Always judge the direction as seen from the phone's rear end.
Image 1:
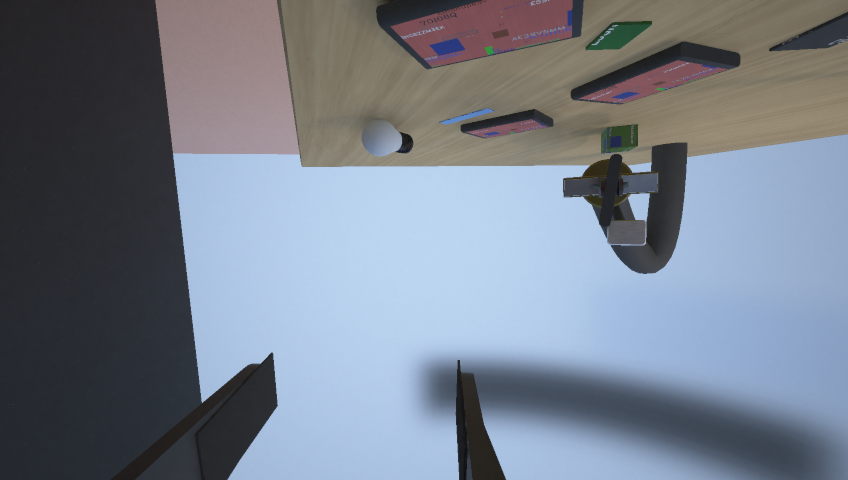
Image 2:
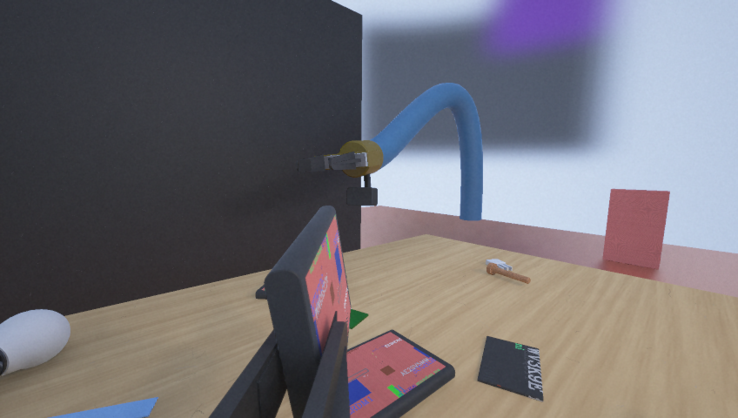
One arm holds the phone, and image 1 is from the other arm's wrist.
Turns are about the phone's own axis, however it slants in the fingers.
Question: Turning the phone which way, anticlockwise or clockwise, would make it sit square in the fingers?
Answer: Clockwise

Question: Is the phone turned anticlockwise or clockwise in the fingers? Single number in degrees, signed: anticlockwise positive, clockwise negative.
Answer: 9
